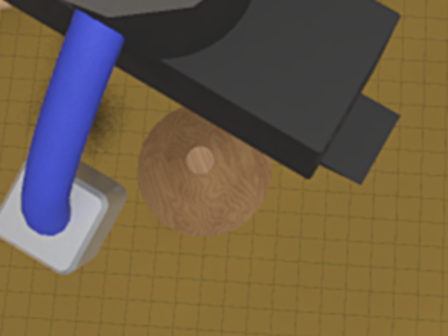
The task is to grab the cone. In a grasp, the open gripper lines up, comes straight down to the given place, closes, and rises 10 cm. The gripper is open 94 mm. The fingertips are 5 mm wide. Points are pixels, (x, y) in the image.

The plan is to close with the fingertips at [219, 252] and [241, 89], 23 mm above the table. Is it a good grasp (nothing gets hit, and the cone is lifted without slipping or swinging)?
No.
